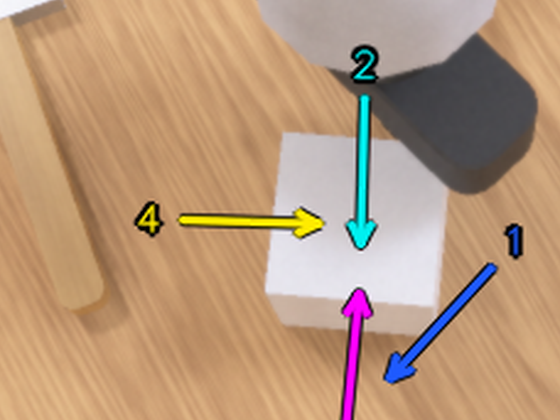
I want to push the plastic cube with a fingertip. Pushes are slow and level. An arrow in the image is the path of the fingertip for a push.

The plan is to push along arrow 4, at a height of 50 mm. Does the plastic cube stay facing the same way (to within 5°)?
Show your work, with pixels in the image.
The push goes from (182, 219) to (318, 223).
In the image, it goes mostly right.
The center of mass is at (361, 238). Projected to the push's height, it's at (358, 224).
The push's line passes through the center of mass.
Pushing right, through the center of mass, slides it with almost no turn.
Answer: Yes
